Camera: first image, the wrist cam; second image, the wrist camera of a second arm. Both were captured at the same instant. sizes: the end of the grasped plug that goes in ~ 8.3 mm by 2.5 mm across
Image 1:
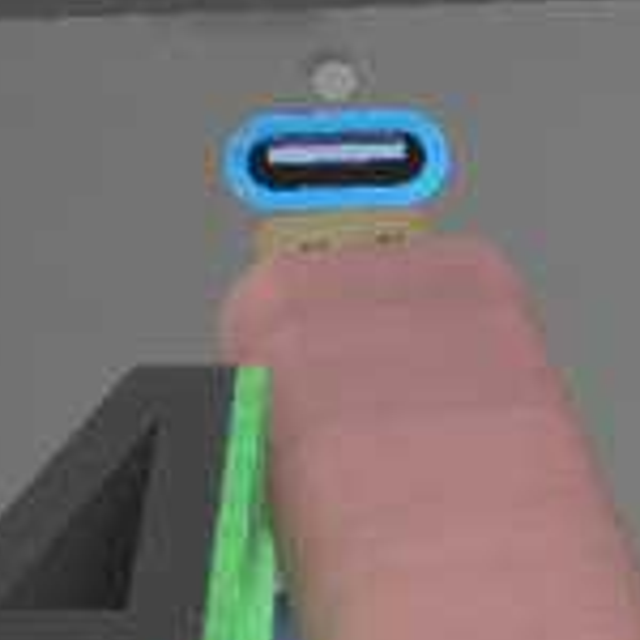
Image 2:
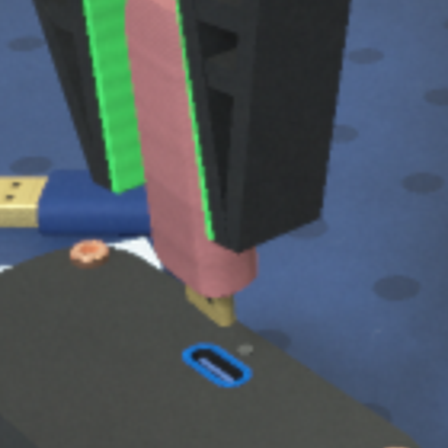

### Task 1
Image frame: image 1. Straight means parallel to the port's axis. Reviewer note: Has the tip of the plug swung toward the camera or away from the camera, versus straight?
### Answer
The tip has swung 8° toward the camera.
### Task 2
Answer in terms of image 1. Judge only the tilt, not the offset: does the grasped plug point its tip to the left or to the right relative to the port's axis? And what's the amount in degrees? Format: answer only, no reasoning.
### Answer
left, 7 deg
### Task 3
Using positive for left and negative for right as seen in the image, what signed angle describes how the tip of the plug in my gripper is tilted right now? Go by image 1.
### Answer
7°
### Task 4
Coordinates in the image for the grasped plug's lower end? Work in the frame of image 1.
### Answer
[340, 231]
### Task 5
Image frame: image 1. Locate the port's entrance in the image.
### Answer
[336, 160]
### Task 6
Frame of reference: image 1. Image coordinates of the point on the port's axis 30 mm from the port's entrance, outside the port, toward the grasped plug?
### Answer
[375, 465]
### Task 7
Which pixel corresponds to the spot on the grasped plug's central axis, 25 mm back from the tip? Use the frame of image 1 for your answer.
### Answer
[453, 558]
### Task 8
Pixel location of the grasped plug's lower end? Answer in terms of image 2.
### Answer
[211, 308]
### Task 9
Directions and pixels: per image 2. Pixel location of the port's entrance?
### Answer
[216, 365]
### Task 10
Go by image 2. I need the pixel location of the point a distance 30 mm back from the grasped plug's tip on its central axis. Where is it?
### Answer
[188, 105]
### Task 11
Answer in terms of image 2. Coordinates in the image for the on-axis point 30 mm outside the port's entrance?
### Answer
[201, 144]
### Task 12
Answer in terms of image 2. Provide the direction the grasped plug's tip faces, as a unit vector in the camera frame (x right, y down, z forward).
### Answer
[0.03, 0.81, 0.58]
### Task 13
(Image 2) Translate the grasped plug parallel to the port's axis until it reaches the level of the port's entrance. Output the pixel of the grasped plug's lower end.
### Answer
[215, 364]
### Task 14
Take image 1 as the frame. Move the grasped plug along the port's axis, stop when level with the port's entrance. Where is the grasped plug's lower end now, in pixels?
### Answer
[331, 160]
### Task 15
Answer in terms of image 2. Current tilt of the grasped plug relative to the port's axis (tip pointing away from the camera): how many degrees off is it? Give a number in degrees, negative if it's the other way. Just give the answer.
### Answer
10
